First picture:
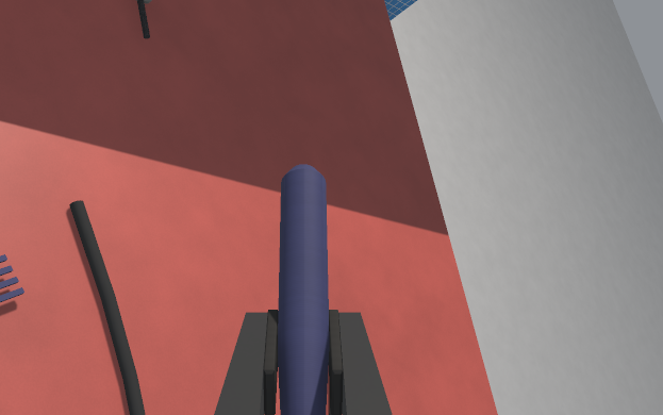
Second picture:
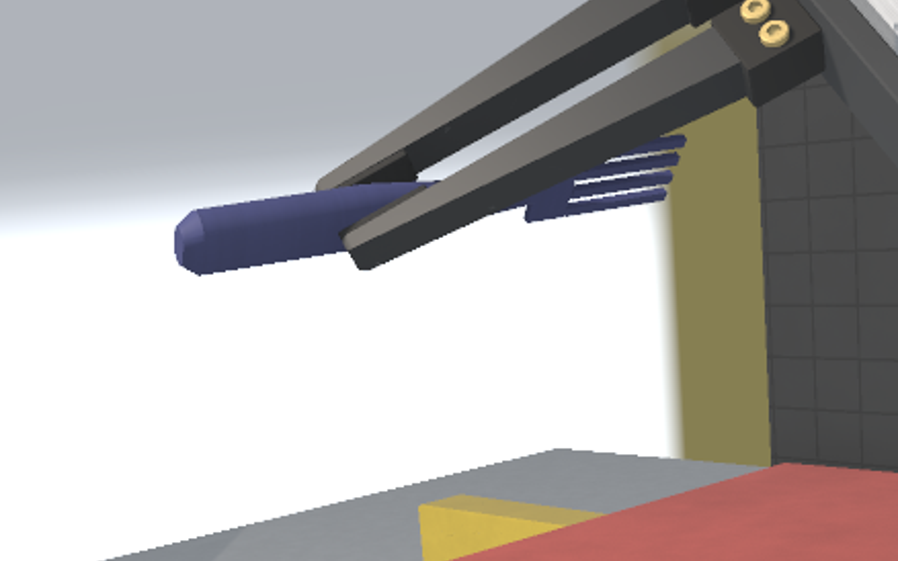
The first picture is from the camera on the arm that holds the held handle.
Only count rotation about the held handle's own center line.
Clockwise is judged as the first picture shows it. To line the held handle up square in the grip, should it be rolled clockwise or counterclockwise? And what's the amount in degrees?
1.4° counterclockwise
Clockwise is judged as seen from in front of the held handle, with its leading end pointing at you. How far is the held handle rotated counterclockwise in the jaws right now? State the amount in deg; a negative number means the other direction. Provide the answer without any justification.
+1.4
